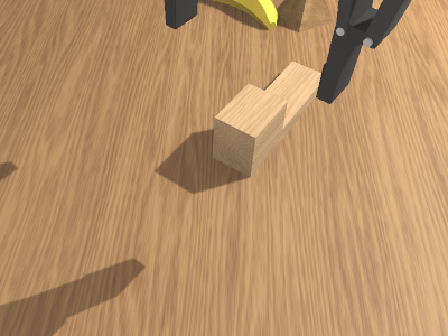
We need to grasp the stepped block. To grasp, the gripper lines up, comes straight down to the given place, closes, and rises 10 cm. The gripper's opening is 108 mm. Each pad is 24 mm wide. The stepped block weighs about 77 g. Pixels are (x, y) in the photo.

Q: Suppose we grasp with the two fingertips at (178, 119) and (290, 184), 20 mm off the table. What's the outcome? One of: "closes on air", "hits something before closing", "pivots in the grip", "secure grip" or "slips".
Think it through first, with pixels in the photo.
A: Way in: clear.
The fingers overlap it by 26 mm from their tips.
Width at the pads: 36 mm
Once gripped, the pads press on it head-on.
Weight: about 77 g
Center of mass: (263, 118), 46 mm horizontally from the middle of where it's gripped
The pads can hold that.
Answer: secure grip
